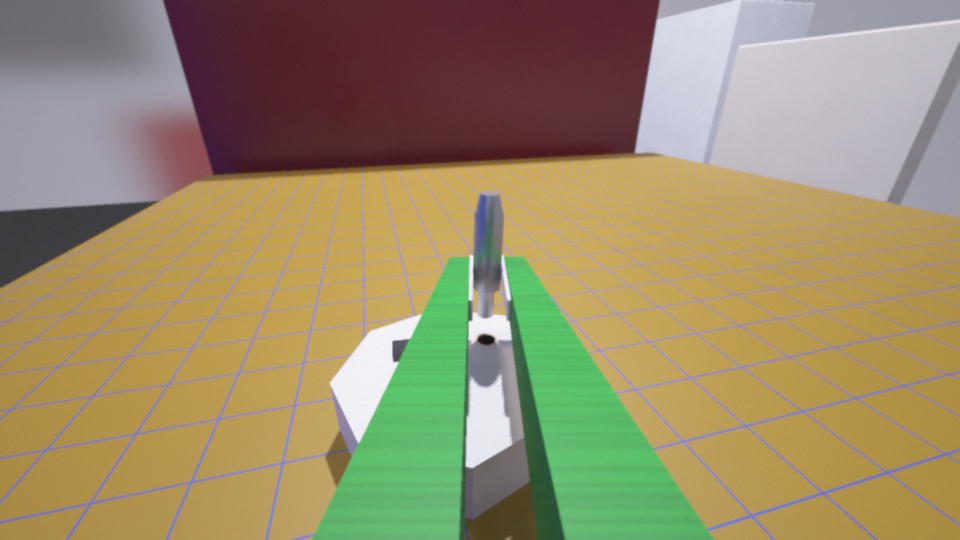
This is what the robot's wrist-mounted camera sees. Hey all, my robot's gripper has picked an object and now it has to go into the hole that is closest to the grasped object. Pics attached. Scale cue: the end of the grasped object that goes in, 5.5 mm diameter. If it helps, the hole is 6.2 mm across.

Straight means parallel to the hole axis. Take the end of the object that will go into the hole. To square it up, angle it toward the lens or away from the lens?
Away from the lens
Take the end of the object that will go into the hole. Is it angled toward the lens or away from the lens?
Toward the lens
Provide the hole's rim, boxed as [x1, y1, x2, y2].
[477, 334, 495, 345]
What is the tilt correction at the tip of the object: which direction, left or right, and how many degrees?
Right, 2°
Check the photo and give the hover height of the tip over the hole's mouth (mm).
6
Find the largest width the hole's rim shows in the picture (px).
18
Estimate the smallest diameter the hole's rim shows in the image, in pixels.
11
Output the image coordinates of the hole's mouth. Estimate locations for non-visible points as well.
(486, 339)
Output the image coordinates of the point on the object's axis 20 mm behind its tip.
(487, 261)
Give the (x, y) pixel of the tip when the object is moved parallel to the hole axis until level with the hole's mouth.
(485, 331)
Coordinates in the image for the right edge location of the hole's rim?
(495, 339)
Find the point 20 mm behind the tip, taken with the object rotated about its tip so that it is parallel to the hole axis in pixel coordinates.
(485, 262)
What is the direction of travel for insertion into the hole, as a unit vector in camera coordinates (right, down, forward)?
[0.01, 0.91, 0.42]
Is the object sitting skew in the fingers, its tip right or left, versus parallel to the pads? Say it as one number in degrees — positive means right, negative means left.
-2
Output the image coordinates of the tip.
(485, 316)
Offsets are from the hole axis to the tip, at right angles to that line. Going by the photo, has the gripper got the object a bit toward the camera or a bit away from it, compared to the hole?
A bit away from the camera, 5 mm.
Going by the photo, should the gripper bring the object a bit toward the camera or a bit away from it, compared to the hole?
A bit toward the camera, 5 mm.
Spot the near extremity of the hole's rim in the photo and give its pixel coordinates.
(486, 345)
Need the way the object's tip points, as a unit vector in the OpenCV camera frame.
[-0.02, 0.92, 0.39]
